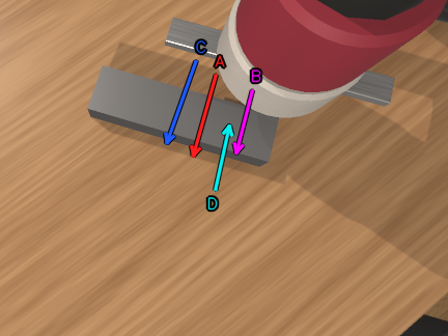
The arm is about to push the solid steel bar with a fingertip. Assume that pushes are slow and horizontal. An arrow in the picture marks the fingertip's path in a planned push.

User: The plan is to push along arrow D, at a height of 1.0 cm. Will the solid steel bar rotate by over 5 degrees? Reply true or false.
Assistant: true
